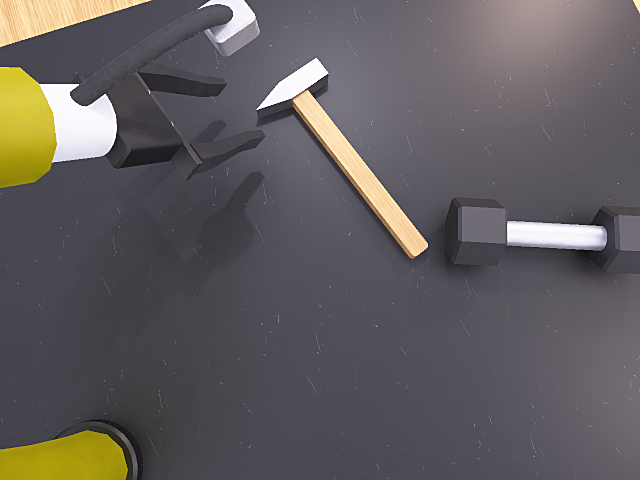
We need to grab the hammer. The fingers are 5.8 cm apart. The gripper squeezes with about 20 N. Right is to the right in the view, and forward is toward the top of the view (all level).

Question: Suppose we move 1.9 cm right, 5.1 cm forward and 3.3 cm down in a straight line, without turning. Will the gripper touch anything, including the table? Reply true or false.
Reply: true
